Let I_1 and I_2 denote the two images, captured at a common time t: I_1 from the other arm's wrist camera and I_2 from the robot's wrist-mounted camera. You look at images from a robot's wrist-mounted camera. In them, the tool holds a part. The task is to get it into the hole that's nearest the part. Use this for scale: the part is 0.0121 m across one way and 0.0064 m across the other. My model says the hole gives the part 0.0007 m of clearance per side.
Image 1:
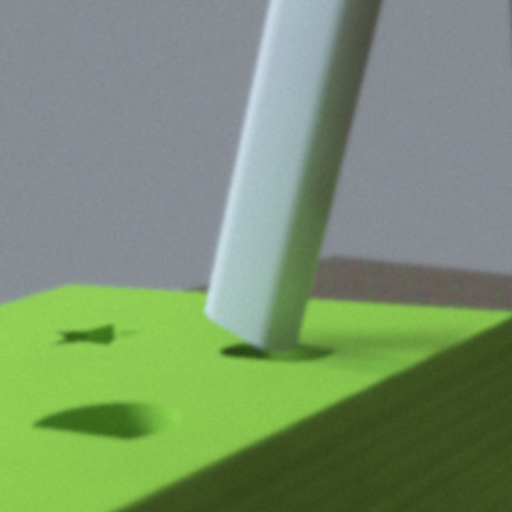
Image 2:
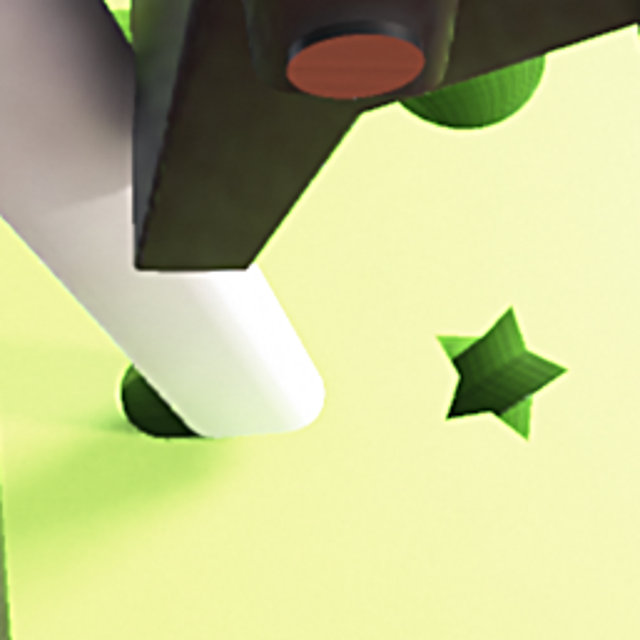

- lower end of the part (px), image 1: (251, 325)
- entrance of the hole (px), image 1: (276, 351)
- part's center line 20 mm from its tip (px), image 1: (287, 169)
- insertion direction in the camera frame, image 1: [0.08, 0.98, 0.18]
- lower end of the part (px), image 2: (251, 398)
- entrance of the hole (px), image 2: (197, 391)
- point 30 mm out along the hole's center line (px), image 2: (269, 293)
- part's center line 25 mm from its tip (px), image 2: (180, 301)
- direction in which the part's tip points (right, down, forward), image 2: [0.28, 0.22, 0.93]
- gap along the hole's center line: 0.0024 m
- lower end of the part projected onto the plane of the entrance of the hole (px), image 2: (245, 404)
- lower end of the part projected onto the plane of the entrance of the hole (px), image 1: (253, 346)
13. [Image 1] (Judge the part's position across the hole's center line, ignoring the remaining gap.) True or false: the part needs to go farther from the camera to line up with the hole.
False
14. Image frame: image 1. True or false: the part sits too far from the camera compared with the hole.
True
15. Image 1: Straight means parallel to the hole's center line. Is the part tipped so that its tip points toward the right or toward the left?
Its tip points toward the left.
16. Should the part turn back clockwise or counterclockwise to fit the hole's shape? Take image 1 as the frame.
counterclockwise
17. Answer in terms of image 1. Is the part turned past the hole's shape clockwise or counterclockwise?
clockwise
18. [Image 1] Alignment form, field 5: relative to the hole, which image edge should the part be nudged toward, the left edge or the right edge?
Right edge
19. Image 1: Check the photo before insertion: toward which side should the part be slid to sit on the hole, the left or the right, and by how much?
The right, 2.6 mm
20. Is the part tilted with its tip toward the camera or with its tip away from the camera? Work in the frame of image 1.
It's tilted 17° with its tip away from the camera.
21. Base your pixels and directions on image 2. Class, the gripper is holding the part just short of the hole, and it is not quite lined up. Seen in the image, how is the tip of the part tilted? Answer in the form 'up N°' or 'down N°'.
down 4°
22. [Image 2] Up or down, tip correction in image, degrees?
Up 4°
